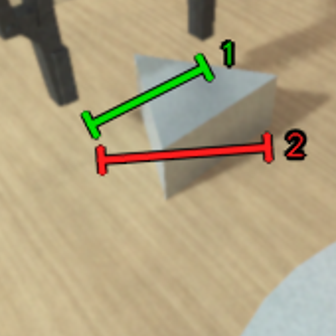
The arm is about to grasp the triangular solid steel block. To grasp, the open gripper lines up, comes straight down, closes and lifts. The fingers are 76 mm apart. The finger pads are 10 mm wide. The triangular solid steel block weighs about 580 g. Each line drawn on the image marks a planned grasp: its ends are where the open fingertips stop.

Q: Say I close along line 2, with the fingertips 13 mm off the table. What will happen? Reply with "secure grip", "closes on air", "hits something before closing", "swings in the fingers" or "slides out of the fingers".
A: slides out of the fingers
